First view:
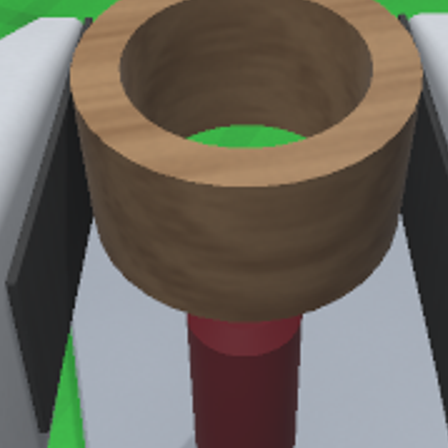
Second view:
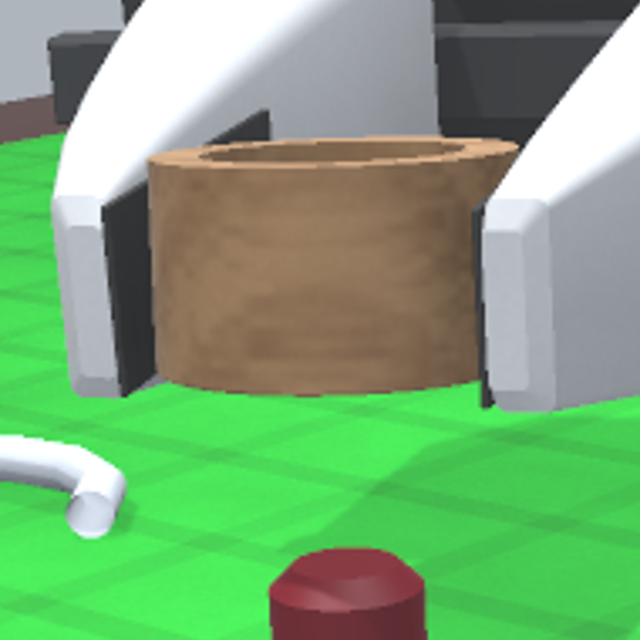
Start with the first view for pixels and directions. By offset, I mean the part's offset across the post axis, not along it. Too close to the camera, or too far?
Too close.
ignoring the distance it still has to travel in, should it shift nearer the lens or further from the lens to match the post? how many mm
further from the lens, 1.4 mm
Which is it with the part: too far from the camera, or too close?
Too close to the camera, 1.4 mm.
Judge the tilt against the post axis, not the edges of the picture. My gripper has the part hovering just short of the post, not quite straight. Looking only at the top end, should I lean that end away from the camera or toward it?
Away from the camera.
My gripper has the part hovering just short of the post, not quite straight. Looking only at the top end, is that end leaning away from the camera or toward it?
Toward the camera.
